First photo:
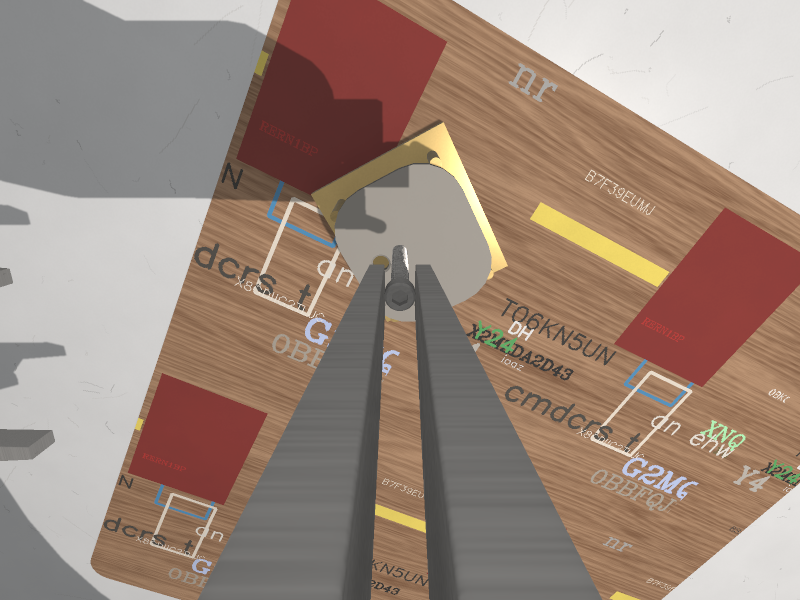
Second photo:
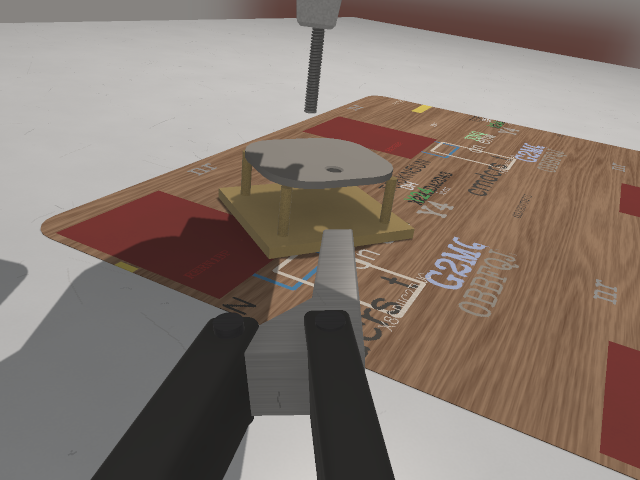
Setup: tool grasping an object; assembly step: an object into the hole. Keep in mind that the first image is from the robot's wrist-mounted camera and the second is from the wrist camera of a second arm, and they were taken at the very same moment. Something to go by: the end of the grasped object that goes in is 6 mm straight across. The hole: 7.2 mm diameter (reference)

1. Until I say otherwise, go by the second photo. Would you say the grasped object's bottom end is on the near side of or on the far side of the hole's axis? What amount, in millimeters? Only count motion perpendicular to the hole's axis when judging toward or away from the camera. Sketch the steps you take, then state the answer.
The second photo: tip at (310, 112), hole at (334, 169)
The first photo: tip at (399, 251), hole at (380, 264)
Let g be the gap along the axis, d the offset away from the second photo's camera, and s the offset to the right in the second photo
s ≈ -13.7 mm
In the second photo it looks 24.1 mm out along the axis: 0.94 g + 0.33 d + 0.01 s = 24.1
In the first photo it looks 6.8 mm across the axis (right is positive): 1.0 d + 0.09 s = 6.8
Solving: g = 23.0 mm, d = 8.0 mm
Final answer: far side, 8.0 mm

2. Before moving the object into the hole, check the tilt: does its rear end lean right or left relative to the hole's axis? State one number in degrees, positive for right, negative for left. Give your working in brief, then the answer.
Tip at (310, 112)
30 mm back along its center line: (317, 42)
If it were straight, that would be at (317, 42)
The difference has a component of 0.0 px right
At about 2.34 px/mm, that's 0.0 / 2.34 = 0.0 mm
Its rear end leans asin(0.0 / 30) = 0° that way
Final answer: 0

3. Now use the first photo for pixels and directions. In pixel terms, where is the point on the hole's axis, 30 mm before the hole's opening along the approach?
(377, 291)

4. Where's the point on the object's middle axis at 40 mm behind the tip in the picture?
(400, 294)

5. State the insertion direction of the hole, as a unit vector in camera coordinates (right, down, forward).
[0.00, -0.42, 0.91]

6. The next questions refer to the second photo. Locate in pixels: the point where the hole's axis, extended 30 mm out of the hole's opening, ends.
(342, 103)

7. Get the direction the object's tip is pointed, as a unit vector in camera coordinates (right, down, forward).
[-0.11, 0.89, 0.45]

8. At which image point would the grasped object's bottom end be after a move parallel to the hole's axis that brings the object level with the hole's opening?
(305, 160)

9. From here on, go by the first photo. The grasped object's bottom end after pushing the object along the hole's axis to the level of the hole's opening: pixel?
(399, 234)
